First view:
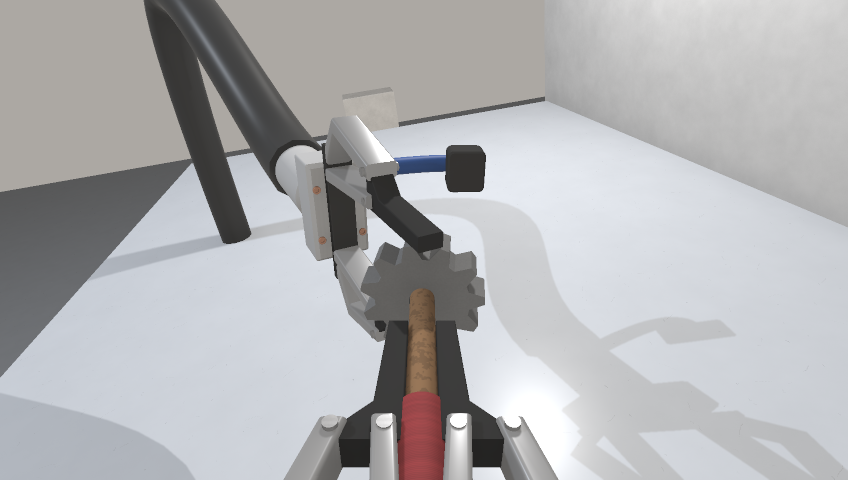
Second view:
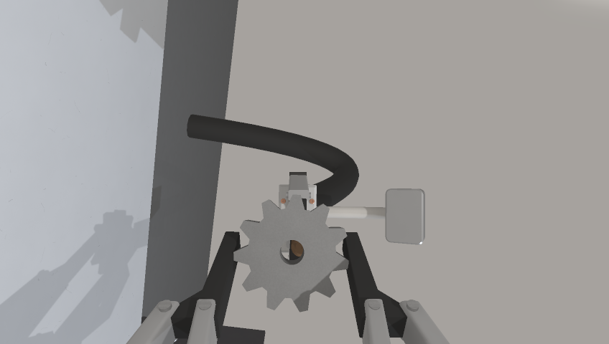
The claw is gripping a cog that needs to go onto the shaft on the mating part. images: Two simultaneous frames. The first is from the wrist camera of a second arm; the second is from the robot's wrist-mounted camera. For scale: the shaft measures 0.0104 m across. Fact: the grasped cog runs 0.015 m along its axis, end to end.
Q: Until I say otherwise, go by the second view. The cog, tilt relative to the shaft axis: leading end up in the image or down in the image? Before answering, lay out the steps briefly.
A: Leading end at (292, 248)
10 mm back along its center line: (292, 251)
If it were straight, that would be at (291, 252)
The difference has a component of 1.9 px up in the image
At about 2.05 px/mm, that's 1.9 / 2.05 = 0.9 mm
Its back end leans asin(0.9 / 10) = 5° that way, so its leading end points down in the image
So: Down
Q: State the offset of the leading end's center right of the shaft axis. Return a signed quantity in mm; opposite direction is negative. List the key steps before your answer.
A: Leading end at (292, 248), shaft at (300, 247)
Gap along the axis ≈ 2.7 mm
Pushed straight on, it lands at (292, 247)
Its miss has a component of 8.8 px left
Scale that way ≈ 1.89 px/mm
Offset = 8.8 / 1.89 = 4.7 mm
So: -4.7
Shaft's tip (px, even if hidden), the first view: (422, 296)
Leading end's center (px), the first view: (421, 301)
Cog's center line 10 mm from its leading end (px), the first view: (424, 289)
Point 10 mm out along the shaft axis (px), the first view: (422, 283)
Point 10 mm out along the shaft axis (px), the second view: (301, 251)
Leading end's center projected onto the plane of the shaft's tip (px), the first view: (421, 305)
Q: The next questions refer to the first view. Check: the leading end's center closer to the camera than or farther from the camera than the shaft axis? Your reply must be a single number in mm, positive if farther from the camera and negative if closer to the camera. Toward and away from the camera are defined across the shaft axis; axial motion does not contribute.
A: +4.7
